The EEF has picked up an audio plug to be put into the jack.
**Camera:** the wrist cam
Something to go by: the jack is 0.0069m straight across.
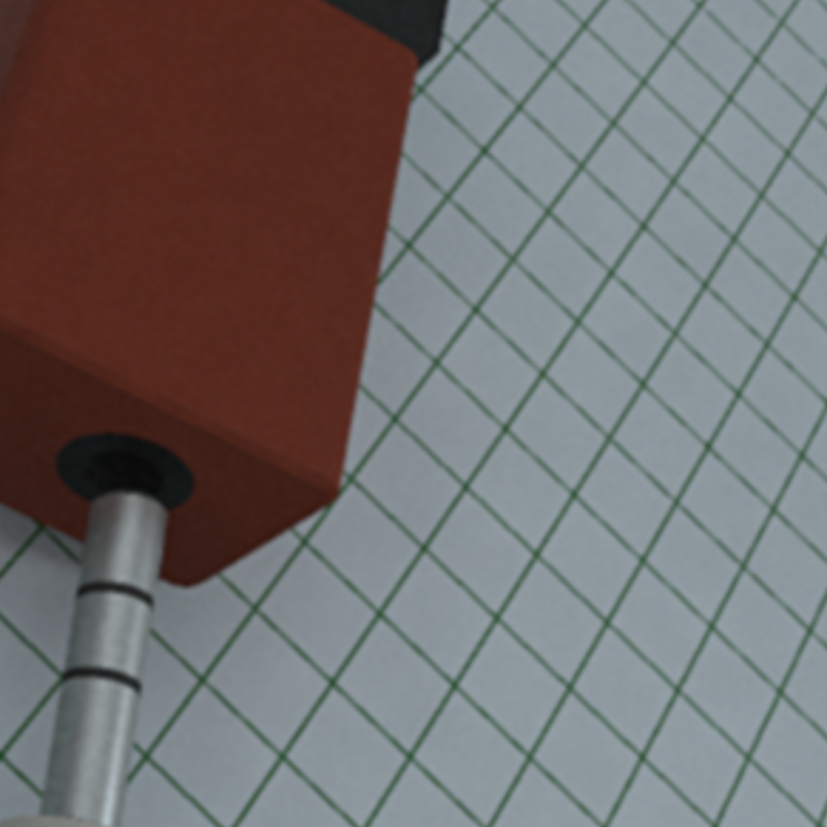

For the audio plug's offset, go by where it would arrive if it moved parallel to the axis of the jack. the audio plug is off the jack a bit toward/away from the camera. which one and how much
away, 0.9 mm
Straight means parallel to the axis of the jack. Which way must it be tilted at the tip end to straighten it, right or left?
right
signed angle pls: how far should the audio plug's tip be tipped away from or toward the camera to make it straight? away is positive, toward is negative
+5°
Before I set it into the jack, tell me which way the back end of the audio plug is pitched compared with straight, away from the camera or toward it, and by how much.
Away from the camera by 5°
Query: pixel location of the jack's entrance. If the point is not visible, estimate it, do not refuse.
(124, 474)
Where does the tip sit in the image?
(130, 501)
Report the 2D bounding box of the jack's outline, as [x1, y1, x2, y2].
[84, 450, 164, 497]
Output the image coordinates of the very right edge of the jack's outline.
(164, 483)
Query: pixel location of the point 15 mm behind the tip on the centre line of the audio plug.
(104, 664)
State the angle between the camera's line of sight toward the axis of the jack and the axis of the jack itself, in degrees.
57
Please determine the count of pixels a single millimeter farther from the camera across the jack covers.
6.5
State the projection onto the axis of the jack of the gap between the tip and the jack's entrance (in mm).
1.9
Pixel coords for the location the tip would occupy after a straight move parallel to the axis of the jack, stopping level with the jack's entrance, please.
(135, 483)
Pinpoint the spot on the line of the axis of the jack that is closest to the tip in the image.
(119, 493)
